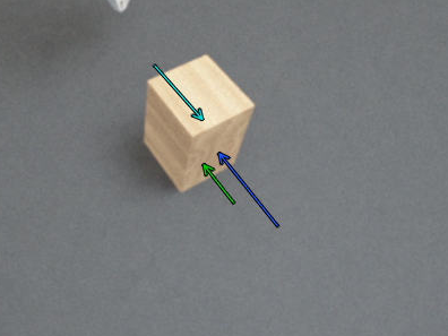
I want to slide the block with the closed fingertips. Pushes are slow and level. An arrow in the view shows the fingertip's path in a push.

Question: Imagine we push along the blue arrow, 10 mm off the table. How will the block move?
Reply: It slides, and turns counterclockwise by about 25° (seen from above).
